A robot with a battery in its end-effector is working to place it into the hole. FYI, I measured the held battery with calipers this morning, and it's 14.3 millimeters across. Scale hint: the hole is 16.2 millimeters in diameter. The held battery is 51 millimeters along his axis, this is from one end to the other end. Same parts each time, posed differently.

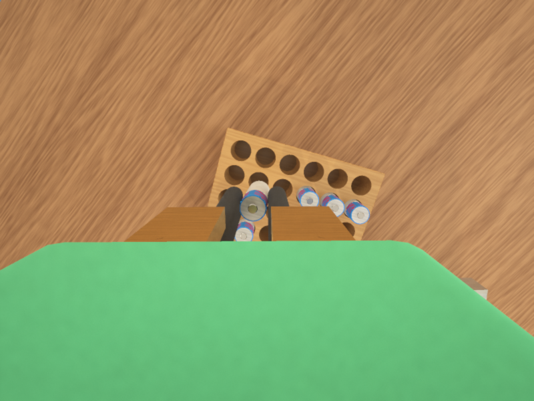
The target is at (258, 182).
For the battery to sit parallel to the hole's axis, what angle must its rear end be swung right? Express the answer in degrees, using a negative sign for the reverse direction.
+2
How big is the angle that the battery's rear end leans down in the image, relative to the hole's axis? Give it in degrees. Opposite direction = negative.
0
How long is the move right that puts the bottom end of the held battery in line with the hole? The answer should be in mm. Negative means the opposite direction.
-1
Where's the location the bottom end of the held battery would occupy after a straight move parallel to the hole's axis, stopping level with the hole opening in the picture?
(260, 182)

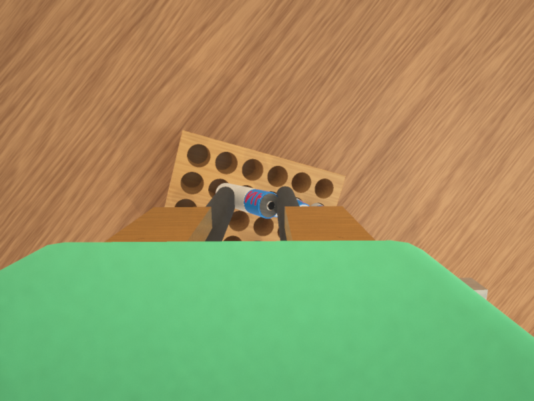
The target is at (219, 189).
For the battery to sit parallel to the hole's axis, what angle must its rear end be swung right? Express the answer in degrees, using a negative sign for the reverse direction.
-22
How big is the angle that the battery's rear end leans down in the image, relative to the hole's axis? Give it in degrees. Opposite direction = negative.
-2
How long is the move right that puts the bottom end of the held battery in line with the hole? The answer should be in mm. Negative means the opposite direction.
-1
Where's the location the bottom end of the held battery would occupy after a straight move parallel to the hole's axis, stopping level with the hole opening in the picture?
(221, 188)

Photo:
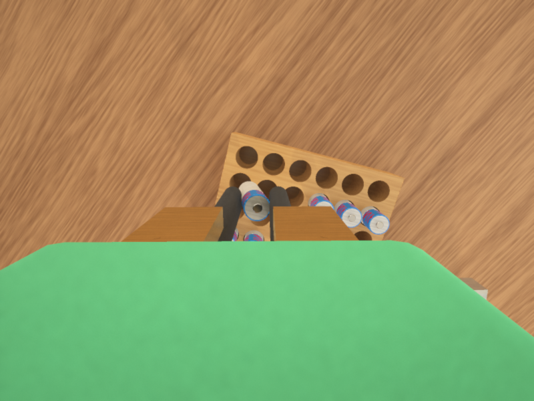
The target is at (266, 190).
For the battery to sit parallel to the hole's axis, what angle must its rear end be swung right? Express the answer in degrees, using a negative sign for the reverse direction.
-8
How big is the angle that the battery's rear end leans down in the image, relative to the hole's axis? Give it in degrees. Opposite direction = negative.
-2
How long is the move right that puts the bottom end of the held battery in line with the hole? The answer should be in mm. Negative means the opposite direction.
+12
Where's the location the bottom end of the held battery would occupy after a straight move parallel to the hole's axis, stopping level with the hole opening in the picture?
(250, 186)

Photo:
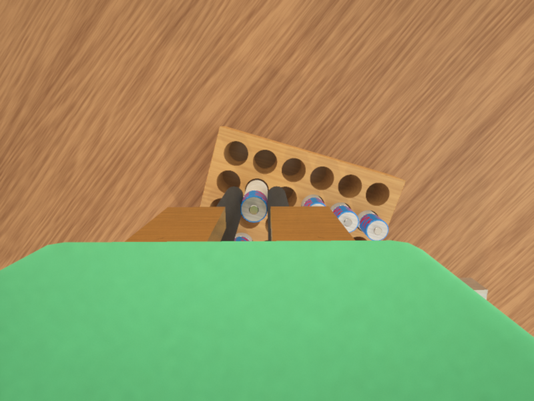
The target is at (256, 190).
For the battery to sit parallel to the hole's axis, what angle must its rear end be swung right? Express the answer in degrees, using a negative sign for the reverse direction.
0
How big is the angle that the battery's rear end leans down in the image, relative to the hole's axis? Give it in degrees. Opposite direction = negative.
0
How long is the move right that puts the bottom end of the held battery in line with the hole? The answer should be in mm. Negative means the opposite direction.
0
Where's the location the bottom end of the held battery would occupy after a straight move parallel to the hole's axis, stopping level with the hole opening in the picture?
(256, 190)

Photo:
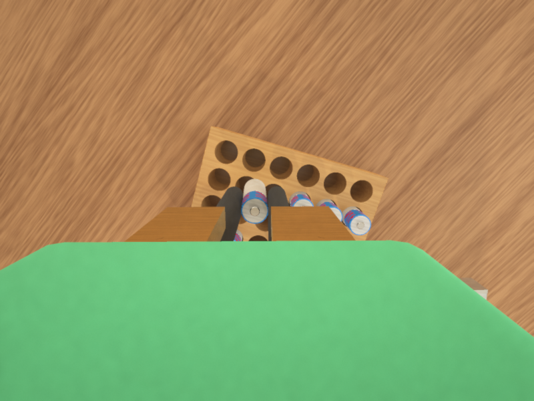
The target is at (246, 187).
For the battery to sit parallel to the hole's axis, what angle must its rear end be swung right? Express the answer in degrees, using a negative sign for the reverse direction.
-2
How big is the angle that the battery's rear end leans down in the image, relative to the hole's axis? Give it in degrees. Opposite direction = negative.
+3
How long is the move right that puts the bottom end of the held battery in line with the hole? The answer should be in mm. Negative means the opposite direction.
-6
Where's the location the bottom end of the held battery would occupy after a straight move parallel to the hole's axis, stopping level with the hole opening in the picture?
(255, 186)

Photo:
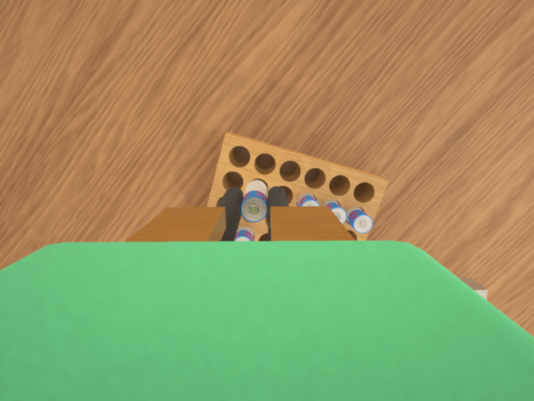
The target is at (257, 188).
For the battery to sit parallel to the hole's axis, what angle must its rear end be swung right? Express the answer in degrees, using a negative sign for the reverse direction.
0
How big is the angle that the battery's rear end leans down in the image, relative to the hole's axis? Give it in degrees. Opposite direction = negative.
0
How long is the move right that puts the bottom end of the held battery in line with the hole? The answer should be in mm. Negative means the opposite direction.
0
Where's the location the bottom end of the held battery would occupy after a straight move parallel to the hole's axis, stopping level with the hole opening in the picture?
(257, 183)

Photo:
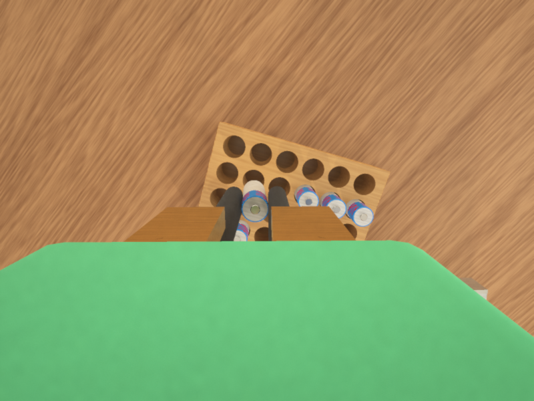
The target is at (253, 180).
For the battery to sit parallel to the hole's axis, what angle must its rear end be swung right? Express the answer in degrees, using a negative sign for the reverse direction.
-3
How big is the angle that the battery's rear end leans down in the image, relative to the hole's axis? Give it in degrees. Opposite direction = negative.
0
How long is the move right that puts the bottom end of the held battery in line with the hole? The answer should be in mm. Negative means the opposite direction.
-1
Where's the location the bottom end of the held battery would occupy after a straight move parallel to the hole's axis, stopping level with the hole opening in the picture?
(255, 185)

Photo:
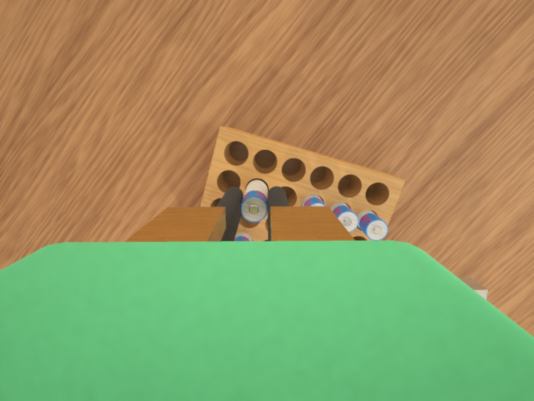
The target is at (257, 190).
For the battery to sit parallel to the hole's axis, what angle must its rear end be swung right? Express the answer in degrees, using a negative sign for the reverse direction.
0
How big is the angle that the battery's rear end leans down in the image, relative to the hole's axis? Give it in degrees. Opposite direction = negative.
0
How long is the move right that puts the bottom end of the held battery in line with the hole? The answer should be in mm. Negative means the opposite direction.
0
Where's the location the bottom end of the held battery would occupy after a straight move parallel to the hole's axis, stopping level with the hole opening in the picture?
(256, 190)
